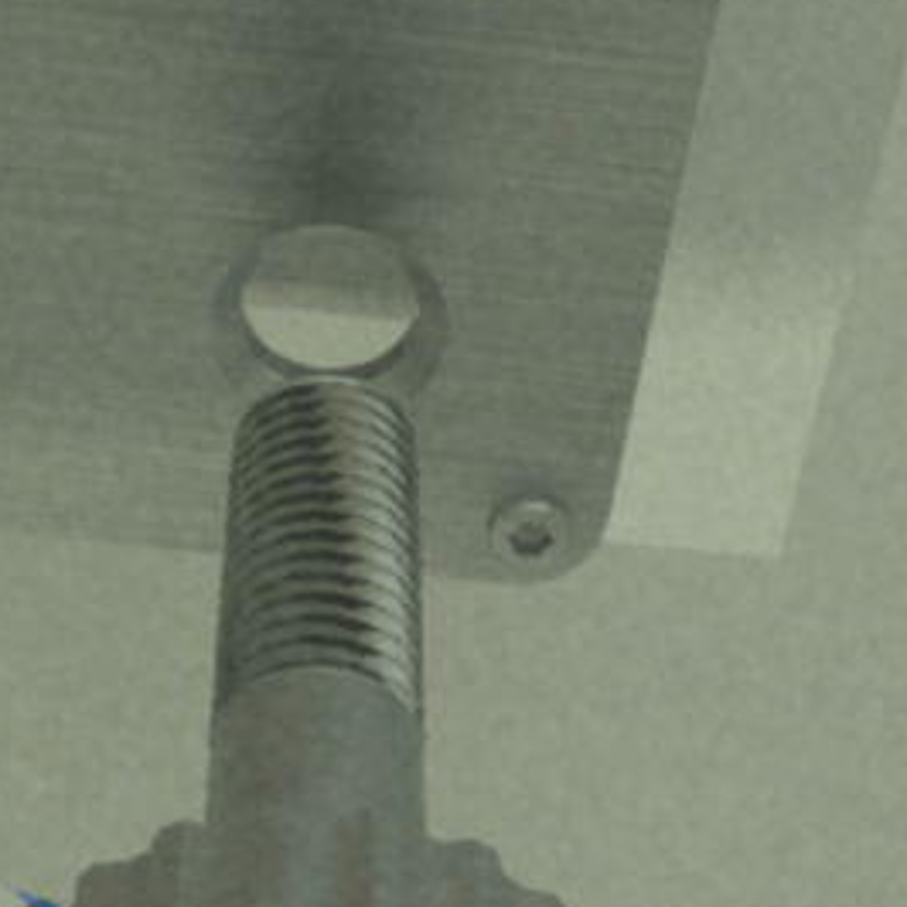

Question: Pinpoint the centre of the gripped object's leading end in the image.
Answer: (325, 446)
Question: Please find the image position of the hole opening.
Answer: (328, 328)
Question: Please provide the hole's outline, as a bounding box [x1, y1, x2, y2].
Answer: [238, 250, 419, 404]
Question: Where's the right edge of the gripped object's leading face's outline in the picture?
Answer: (415, 449)
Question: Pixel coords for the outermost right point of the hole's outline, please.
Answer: (419, 331)
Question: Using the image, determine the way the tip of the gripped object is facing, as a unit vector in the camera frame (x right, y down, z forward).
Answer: [0.02, -0.53, 0.84]
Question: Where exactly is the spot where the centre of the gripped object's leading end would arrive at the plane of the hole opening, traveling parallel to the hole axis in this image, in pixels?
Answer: (328, 330)
